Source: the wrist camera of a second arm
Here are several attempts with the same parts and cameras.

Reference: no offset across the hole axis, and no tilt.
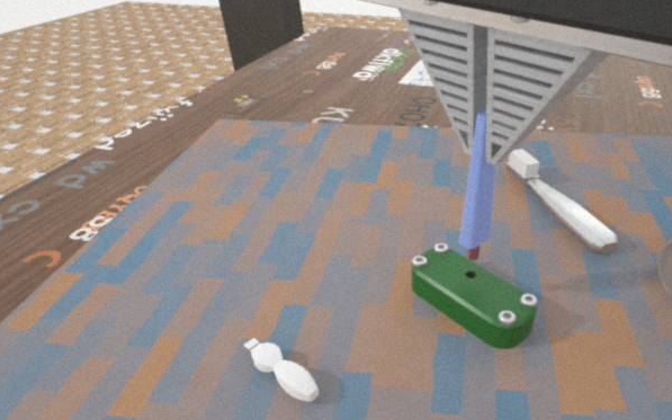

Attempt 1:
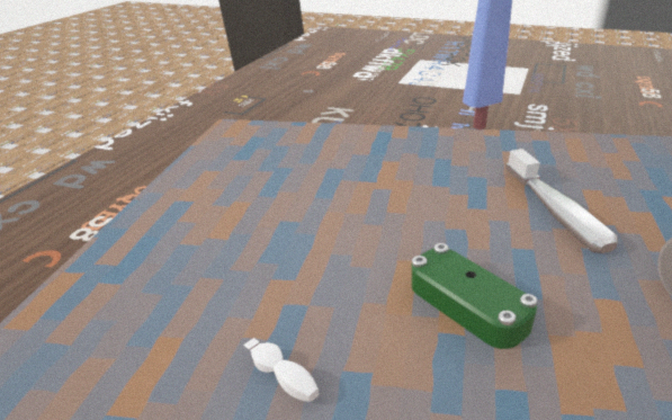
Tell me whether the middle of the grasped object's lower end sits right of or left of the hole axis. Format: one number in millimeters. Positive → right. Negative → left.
-2.8
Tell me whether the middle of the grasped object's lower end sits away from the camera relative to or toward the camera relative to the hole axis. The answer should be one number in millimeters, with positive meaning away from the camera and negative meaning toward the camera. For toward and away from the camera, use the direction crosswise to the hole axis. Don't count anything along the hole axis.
2.7
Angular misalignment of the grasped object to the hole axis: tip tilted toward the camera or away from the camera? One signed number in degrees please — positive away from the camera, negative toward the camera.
1.1
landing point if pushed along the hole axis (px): (465, 270)
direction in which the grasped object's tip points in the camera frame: [-0.02, 0.75, 0.66]

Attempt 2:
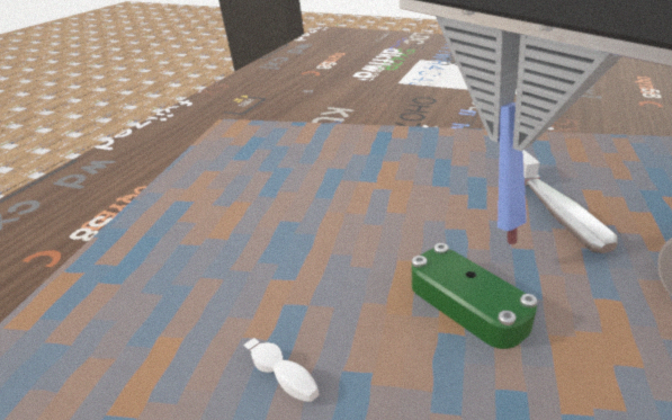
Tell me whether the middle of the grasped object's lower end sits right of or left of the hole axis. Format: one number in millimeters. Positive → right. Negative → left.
16.7
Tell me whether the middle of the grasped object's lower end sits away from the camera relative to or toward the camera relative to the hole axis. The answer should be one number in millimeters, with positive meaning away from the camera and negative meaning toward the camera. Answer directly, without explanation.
26.4
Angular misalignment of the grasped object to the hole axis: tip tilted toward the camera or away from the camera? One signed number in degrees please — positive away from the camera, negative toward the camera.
-7.4
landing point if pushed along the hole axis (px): (511, 245)
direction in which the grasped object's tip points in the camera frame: [0.13, 0.85, 0.51]

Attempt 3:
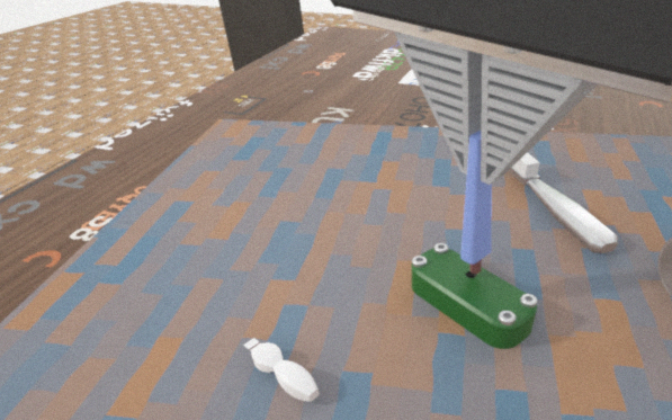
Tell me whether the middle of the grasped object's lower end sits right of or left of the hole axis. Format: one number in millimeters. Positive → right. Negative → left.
1.8
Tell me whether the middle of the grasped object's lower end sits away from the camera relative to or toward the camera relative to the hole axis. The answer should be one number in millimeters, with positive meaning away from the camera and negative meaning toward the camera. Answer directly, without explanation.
-0.3
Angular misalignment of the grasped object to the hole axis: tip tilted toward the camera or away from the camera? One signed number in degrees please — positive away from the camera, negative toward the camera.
2.0
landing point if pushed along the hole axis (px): (474, 275)
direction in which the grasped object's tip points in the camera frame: [0.07, 0.75, 0.66]

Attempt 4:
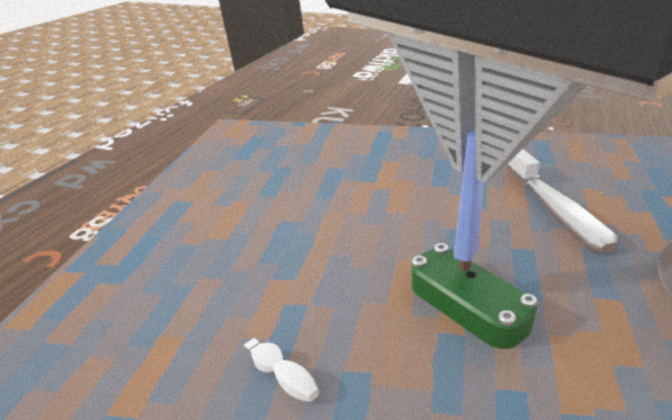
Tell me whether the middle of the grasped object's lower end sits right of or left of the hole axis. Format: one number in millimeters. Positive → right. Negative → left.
-2.9
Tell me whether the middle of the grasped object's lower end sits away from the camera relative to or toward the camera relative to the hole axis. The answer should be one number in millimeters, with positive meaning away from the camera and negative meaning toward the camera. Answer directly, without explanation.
2.1
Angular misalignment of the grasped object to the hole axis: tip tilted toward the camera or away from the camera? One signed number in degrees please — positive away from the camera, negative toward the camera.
0.7
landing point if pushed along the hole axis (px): (464, 271)
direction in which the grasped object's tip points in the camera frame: [0.02, 0.76, 0.65]

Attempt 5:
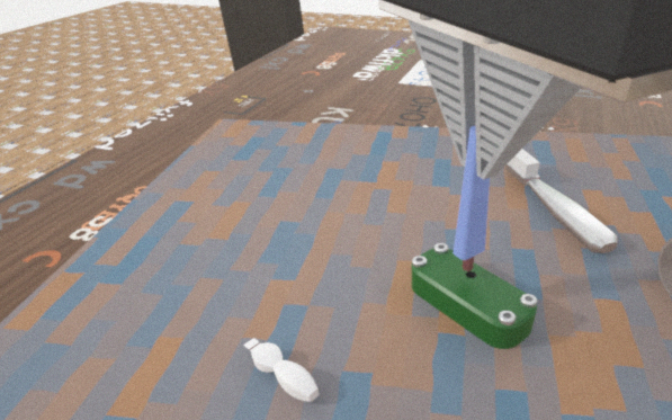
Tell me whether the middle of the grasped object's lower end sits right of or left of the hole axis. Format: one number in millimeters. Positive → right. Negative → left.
-1.8
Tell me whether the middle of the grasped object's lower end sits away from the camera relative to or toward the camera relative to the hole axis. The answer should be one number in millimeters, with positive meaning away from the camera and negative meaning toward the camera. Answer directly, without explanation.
-1.9
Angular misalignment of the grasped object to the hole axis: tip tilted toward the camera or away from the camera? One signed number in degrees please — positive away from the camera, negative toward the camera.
0.0
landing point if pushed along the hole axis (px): (466, 276)
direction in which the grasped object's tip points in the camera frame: [0.01, 0.77, 0.64]

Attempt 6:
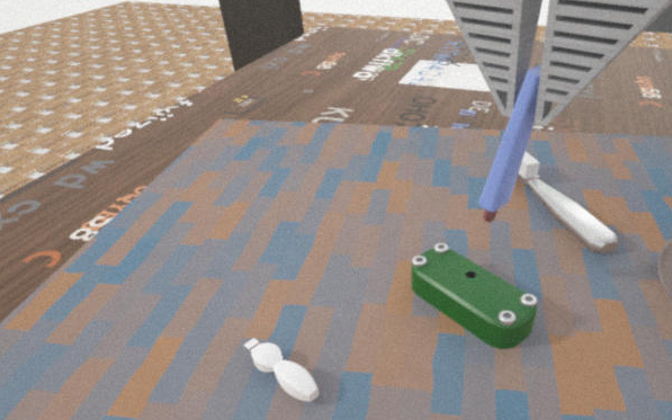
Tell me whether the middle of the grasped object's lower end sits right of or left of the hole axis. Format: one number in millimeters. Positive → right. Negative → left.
4.6
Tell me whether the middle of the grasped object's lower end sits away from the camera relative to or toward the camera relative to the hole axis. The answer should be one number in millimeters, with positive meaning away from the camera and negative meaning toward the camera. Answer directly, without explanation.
6.8
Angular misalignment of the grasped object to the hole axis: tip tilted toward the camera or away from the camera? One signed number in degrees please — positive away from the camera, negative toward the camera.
7.1
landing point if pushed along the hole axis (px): (482, 266)
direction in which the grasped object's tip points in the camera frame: [-0.12, 0.66, 0.75]

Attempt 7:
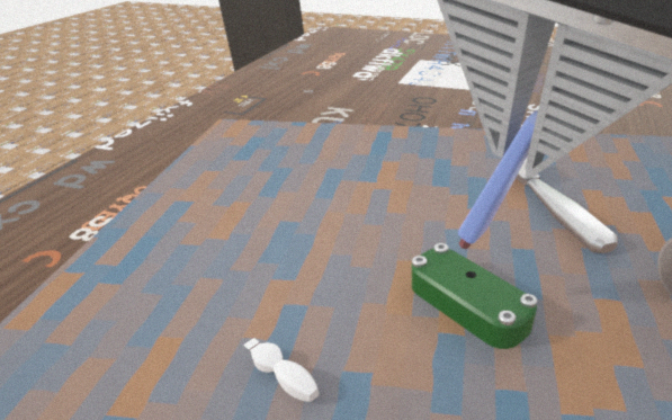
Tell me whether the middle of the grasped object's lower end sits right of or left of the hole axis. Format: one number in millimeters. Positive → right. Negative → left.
-4.2
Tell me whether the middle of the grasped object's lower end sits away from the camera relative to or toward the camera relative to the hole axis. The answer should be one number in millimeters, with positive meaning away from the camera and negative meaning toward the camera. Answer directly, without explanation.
-5.5
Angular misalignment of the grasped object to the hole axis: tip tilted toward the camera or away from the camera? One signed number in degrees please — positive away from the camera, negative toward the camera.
12.5
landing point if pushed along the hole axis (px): (460, 281)
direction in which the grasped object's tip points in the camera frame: [-0.25, 0.55, 0.79]
